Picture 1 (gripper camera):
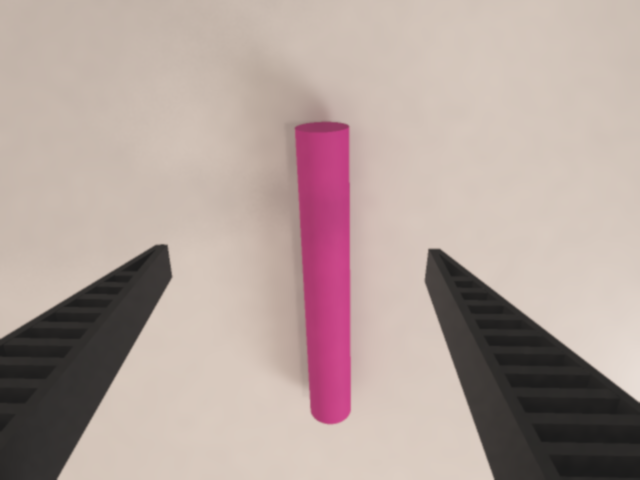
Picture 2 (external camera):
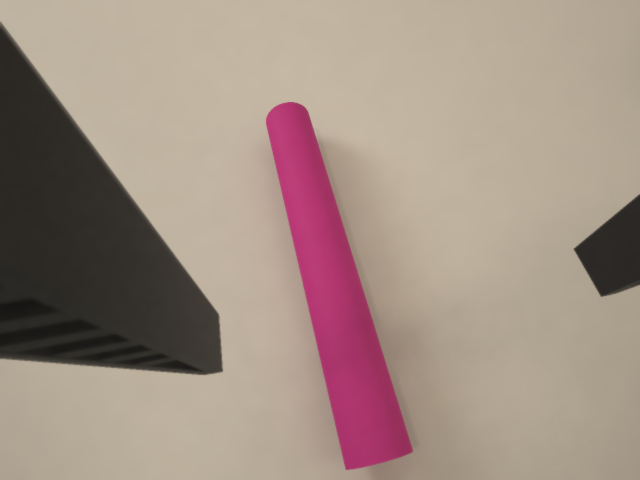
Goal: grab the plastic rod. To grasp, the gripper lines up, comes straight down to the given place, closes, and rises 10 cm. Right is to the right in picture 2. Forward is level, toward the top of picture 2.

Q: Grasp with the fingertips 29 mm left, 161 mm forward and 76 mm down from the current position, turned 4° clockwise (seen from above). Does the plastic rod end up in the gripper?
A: No.
